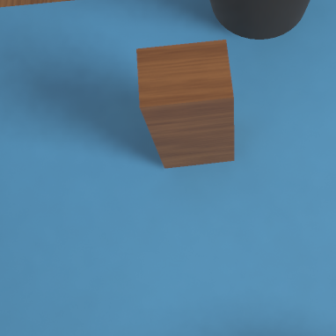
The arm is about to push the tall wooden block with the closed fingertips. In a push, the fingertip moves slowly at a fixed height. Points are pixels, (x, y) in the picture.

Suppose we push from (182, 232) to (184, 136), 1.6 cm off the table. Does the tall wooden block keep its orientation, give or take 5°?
No.
